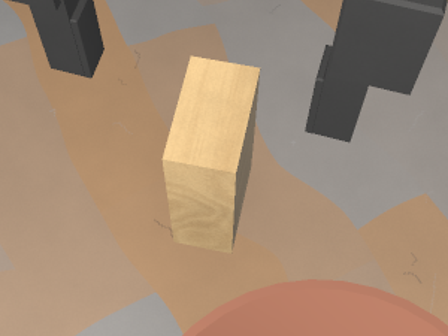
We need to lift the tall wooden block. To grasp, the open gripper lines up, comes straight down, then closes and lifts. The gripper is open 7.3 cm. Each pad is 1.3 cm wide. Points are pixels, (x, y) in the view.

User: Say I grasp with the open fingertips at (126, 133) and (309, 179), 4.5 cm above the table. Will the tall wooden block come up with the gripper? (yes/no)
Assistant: yes
